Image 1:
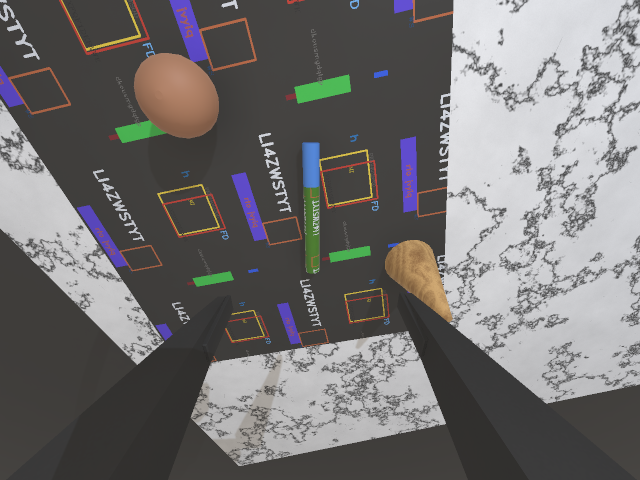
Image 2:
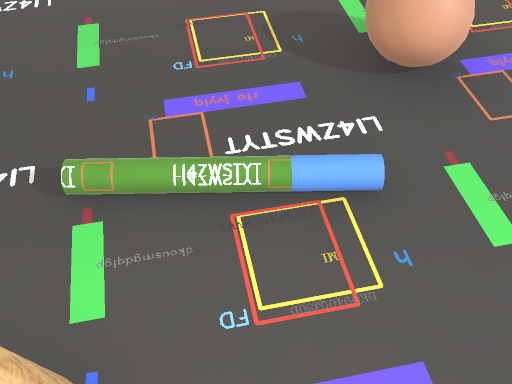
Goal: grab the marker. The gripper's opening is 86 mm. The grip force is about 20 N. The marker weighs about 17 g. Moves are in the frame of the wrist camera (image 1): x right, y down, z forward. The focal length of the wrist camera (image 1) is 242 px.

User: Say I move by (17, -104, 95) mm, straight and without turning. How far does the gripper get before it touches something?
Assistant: All the way

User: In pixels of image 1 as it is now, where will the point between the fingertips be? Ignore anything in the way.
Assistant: (335, 160)
